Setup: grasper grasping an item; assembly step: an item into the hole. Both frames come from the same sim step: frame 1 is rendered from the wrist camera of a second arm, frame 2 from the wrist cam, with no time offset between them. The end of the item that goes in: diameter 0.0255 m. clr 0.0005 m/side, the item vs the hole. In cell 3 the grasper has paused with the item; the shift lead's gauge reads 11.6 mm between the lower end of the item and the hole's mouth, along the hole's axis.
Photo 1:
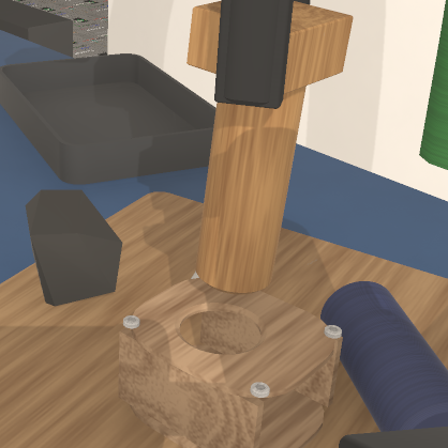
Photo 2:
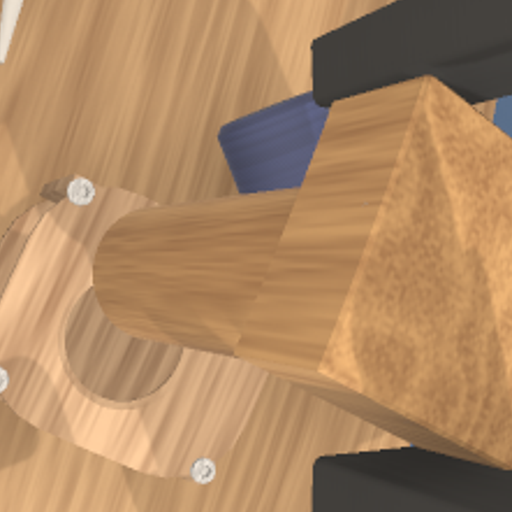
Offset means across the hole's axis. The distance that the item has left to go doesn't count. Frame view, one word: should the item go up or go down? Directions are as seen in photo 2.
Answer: down
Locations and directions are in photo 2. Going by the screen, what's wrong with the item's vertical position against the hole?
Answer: It's high
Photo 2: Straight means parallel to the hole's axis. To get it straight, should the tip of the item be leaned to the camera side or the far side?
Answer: Lean it 3° to the far side.
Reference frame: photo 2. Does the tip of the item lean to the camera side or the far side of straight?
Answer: It leans to the camera side, by 3°.
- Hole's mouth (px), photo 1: (220, 327)
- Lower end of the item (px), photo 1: (232, 277)
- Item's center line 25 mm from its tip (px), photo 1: (242, 210)
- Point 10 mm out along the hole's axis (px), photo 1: (222, 301)
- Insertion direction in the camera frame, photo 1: [-0.01, 0.90, 0.43]
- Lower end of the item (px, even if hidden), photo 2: (150, 273)
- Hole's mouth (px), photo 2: (127, 338)
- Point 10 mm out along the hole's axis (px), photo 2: (144, 343)
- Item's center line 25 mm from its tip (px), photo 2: (209, 275)
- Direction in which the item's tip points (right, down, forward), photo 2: [-0.32, -0.02, 0.95]
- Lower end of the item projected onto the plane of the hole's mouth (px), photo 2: (130, 272)
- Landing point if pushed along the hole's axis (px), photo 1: (230, 306)
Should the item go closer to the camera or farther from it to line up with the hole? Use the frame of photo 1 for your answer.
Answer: Closer
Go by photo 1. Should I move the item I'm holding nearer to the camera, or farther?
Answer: I should move it nearer.
